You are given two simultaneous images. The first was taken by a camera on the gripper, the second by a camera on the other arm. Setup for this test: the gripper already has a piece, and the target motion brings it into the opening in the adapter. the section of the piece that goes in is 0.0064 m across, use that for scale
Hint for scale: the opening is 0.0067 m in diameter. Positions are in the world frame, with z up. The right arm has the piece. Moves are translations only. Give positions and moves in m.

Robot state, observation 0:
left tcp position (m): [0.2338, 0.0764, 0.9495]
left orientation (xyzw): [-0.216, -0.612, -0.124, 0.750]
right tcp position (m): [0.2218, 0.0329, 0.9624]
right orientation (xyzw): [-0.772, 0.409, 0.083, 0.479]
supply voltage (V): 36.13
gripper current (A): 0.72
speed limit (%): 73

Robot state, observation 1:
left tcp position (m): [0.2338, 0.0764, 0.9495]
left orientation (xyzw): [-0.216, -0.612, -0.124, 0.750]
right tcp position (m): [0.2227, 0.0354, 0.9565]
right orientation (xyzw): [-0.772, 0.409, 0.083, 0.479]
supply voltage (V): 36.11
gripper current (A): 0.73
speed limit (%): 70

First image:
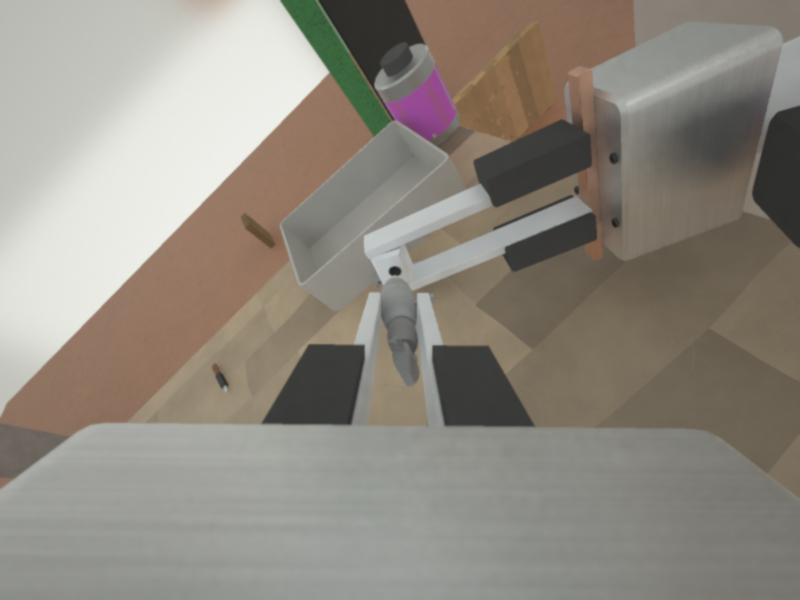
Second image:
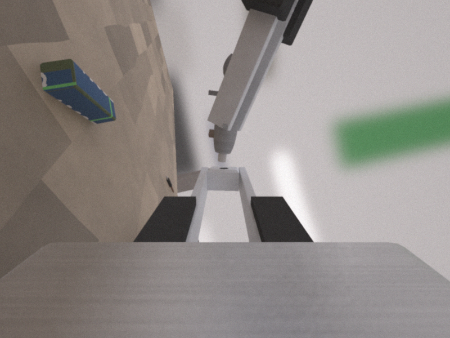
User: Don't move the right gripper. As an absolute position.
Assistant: [0.2227, 0.0354, 0.9565]

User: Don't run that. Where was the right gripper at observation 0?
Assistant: [0.2218, 0.0329, 0.9624]

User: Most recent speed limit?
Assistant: 70%

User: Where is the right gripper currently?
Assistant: [0.2227, 0.0354, 0.9565]
